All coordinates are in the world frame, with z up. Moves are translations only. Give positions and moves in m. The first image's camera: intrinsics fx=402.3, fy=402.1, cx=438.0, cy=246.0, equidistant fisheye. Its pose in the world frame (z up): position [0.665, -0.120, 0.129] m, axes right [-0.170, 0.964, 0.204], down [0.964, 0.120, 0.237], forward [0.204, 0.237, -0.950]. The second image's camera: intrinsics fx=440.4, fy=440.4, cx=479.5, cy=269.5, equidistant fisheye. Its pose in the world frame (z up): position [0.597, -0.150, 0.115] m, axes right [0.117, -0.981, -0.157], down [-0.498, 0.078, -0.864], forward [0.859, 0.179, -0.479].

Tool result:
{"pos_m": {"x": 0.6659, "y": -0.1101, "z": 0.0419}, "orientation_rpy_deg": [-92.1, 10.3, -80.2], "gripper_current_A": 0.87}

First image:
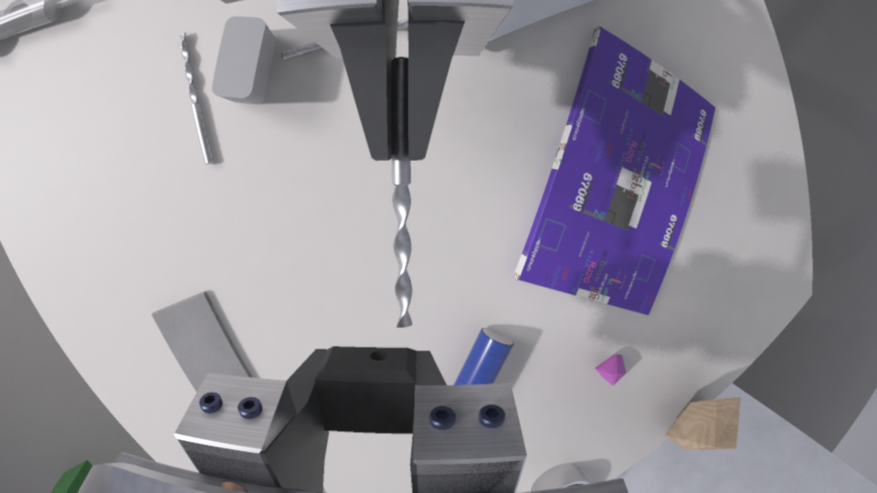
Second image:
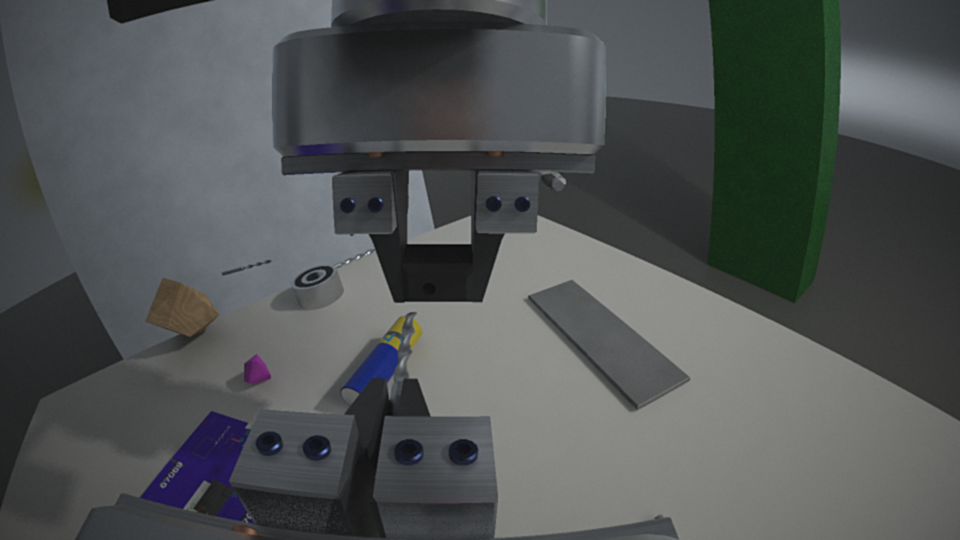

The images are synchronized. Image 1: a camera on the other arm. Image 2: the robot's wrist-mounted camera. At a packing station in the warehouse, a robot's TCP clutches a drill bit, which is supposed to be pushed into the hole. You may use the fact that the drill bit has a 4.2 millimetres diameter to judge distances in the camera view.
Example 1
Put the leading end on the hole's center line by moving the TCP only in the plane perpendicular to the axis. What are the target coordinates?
{"x": 0.6673, "y": -0.1168, "z": 0.0476}
